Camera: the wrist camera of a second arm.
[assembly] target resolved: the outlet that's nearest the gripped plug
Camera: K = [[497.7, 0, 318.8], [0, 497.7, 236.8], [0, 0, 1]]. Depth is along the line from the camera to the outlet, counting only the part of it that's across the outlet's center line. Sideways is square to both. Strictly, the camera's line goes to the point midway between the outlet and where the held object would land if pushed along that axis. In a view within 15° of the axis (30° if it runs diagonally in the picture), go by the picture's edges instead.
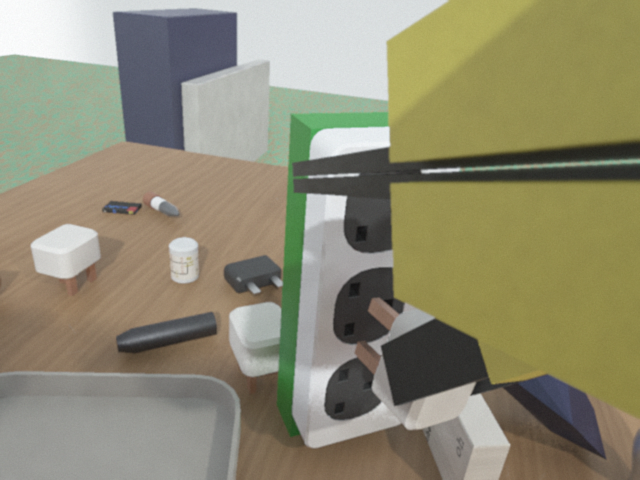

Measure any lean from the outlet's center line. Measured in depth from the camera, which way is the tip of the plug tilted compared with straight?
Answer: Toward the camera

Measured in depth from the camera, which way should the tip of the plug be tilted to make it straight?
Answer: Away from the camera

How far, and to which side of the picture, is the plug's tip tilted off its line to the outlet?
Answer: 7.5° to the left

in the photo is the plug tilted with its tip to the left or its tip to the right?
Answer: left

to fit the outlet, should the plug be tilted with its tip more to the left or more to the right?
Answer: right

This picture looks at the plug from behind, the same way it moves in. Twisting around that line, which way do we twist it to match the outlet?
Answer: Counterclockwise.

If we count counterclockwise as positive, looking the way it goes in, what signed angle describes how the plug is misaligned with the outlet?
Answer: -11.6°
